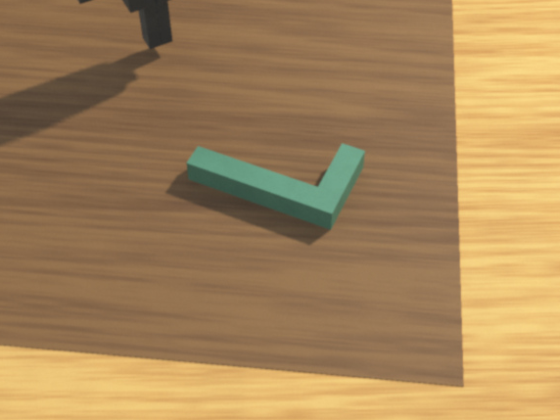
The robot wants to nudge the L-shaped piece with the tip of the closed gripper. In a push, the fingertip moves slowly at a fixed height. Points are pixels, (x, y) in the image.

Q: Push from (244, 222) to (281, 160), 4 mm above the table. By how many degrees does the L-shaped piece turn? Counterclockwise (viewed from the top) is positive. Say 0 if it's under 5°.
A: -44
